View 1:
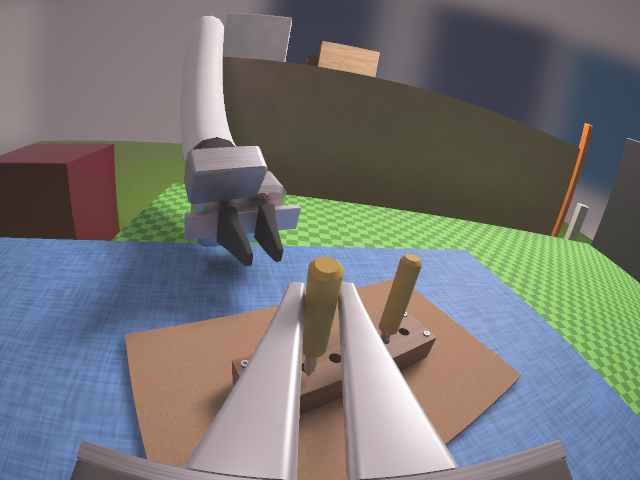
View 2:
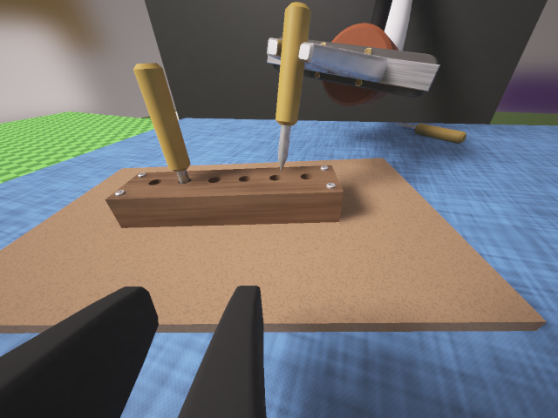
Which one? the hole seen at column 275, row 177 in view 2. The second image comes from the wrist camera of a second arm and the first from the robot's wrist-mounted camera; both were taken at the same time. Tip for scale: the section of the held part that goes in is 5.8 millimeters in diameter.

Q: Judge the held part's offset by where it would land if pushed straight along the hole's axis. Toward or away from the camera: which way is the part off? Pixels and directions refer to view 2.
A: Away from the camera
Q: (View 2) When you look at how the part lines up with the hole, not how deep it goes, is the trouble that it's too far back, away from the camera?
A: Yes
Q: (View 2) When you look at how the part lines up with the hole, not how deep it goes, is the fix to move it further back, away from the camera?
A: No
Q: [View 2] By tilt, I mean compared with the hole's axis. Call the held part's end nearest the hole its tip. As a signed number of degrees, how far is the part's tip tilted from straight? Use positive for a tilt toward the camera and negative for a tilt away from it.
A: +8°
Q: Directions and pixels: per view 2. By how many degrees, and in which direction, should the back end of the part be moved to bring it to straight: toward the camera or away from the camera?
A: 8°, toward the camera
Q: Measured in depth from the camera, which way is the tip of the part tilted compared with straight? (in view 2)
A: Toward the camera
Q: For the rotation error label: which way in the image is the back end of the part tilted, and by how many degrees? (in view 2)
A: Right, 9°
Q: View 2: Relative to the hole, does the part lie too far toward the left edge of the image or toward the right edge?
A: It lies too far toward the right edge.
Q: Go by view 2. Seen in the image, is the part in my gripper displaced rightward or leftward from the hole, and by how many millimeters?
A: Rightward, 3.5 mm
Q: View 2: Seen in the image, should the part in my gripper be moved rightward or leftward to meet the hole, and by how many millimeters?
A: Leftward, 3.5 mm
